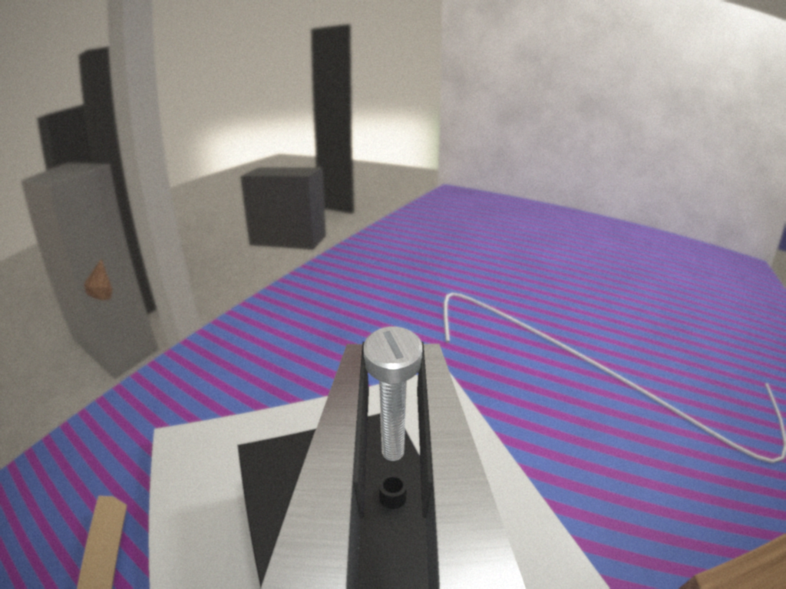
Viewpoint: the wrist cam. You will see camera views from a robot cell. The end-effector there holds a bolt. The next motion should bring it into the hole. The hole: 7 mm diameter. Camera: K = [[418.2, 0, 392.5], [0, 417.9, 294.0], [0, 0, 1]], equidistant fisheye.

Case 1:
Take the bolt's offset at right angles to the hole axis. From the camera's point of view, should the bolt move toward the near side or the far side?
Toward the far side.
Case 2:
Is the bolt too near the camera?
Yes
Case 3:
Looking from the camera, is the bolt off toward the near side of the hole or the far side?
Near side
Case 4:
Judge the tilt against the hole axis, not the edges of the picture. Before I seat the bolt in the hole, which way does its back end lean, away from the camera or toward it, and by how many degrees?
Toward the camera, by 9 degrees.
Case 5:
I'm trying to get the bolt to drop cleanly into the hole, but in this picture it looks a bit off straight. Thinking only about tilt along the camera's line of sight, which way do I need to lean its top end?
Away from the camera
